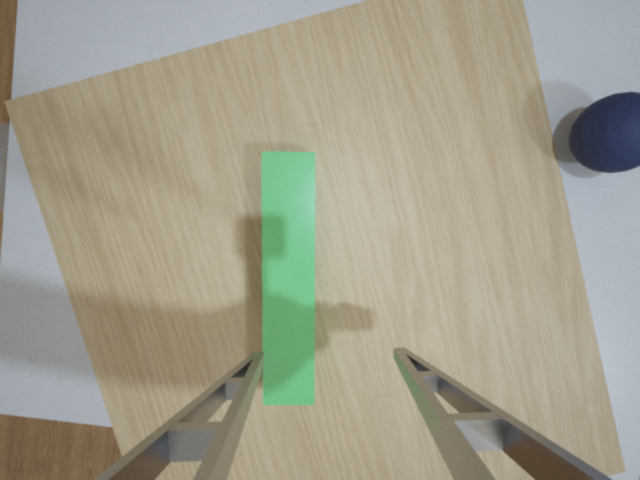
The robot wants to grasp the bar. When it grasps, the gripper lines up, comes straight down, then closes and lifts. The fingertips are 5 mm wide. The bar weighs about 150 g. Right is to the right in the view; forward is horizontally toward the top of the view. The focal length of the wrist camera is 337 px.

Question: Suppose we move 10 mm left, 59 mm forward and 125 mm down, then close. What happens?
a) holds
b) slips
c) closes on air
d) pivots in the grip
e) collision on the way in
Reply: e

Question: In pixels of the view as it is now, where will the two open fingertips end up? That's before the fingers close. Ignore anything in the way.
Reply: (275, 221) and (347, 219)

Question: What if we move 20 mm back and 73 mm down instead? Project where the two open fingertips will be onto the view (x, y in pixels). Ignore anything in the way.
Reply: (281, 341) and (368, 338)
